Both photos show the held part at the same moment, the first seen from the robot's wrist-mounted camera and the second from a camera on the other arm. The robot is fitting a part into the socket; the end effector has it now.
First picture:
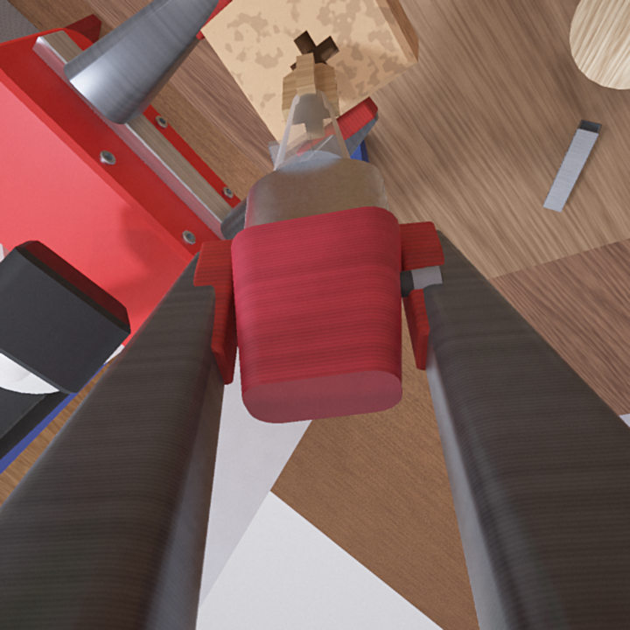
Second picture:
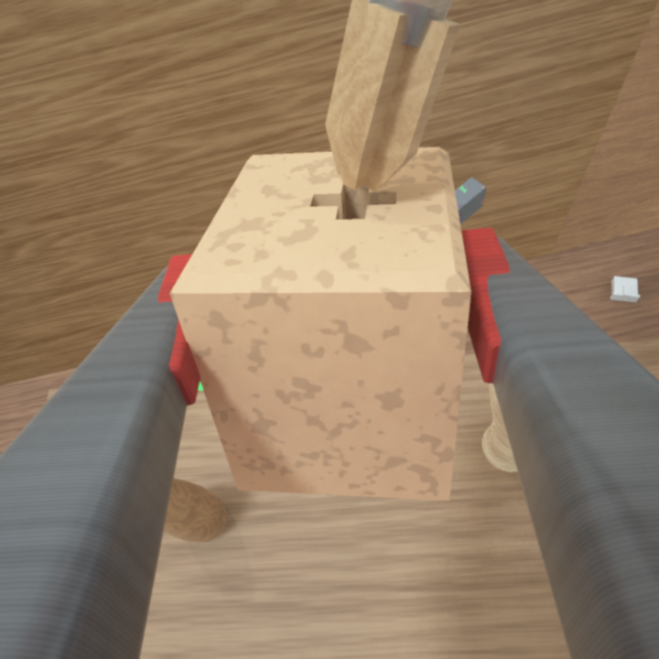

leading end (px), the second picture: (359, 180)
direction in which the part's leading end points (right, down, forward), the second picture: [-0.22, 0.74, 0.63]
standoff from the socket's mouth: 3.6 mm
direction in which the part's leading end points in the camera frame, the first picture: [-0.02, -0.76, 0.65]
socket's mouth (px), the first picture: (314, 58)
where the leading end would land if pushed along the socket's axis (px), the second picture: (360, 203)
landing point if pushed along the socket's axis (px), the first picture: (311, 66)
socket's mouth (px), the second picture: (353, 199)
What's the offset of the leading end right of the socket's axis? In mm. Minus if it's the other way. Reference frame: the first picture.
-0.6
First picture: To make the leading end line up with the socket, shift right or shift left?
right
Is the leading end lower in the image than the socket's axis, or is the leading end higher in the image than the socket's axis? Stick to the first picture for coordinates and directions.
lower
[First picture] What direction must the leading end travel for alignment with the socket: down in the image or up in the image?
up
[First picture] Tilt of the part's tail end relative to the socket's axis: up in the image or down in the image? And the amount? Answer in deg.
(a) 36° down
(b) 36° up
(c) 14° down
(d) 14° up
c
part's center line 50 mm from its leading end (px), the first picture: (314, 185)
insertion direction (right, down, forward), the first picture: [0.17, -0.58, 0.80]
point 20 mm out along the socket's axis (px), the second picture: (344, 55)
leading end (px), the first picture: (309, 69)
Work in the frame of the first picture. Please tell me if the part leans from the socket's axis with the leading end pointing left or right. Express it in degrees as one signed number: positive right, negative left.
-11
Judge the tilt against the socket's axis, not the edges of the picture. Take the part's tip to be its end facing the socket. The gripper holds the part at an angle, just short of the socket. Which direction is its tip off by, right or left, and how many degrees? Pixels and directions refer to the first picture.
Left, 11 degrees
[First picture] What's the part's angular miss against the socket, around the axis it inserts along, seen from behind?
25 degrees clockwise
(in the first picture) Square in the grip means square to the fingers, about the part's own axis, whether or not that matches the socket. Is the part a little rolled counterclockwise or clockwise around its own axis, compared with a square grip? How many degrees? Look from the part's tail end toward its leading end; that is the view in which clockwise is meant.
counterclockwise, 6°
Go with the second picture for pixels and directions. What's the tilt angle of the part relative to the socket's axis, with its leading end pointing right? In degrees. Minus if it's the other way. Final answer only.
-18
